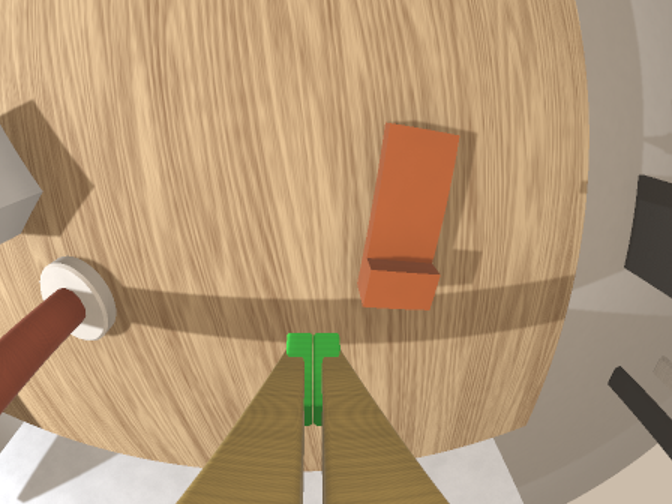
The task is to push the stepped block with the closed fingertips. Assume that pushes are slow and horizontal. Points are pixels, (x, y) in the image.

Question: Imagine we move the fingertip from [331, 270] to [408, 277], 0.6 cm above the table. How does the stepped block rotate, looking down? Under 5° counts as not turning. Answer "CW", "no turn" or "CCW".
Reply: CCW
